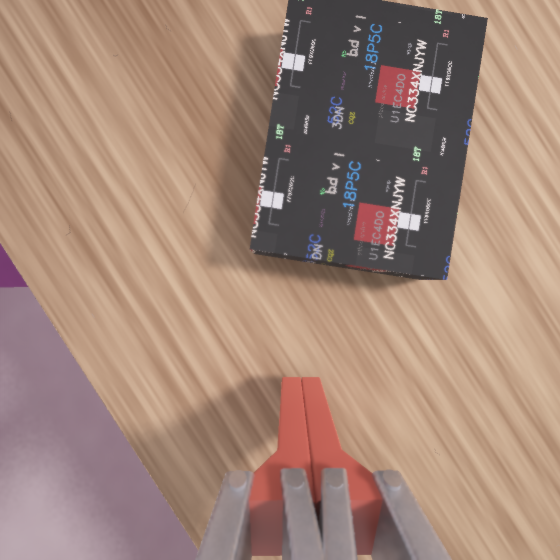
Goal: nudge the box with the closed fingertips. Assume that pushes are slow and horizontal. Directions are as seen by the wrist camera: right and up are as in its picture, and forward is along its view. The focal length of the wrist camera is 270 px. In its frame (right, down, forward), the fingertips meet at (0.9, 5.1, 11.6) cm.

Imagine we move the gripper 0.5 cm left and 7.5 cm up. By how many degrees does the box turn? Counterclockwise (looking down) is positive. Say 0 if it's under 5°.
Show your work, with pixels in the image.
The push goes from (300, 399) to (289, 224).
In the image, it goes mostly up.
The center of mass is at (361, 145).
The push's line passes left of the center of mass.
Pushing up, left of the center of mass, turns it clockwise.
Answer: -12

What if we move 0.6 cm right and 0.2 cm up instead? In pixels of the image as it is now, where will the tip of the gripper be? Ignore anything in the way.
(313, 395)

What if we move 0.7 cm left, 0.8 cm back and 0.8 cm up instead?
(284, 386)

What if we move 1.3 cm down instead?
(300, 430)
